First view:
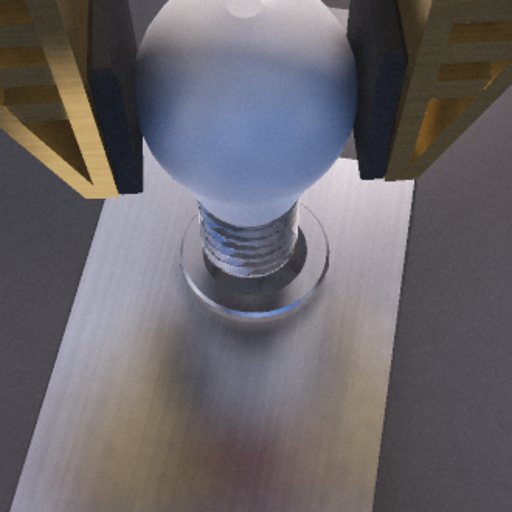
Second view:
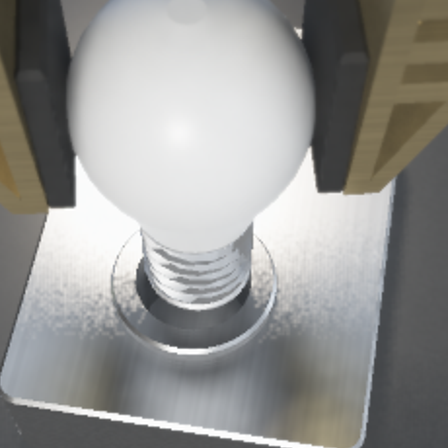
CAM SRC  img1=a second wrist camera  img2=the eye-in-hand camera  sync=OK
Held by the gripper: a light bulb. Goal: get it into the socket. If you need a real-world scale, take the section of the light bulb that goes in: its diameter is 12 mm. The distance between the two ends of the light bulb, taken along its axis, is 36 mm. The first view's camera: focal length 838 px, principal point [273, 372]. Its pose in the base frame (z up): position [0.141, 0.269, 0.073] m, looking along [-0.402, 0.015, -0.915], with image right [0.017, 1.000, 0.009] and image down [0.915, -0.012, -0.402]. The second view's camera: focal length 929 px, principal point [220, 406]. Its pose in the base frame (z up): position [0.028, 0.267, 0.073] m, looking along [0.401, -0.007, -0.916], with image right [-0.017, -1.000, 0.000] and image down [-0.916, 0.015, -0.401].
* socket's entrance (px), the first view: [254, 249]
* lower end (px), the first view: [249, 238]
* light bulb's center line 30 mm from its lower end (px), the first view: [245, 58]
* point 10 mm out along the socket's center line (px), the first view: [253, 202]
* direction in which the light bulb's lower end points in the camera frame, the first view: [-0.01, 0.40, 0.92]
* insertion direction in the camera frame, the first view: [-0.01, 0.40, 0.92]
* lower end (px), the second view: [198, 266]
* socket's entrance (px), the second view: [193, 278]
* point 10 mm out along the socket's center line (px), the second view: [191, 227]
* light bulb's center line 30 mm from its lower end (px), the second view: [189, 69]
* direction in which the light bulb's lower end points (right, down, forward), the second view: [0.00, 0.40, 0.92]
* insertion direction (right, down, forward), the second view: [0.00, 0.40, 0.92]
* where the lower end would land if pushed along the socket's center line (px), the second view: [199, 278]
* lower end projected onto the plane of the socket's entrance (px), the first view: [249, 249]
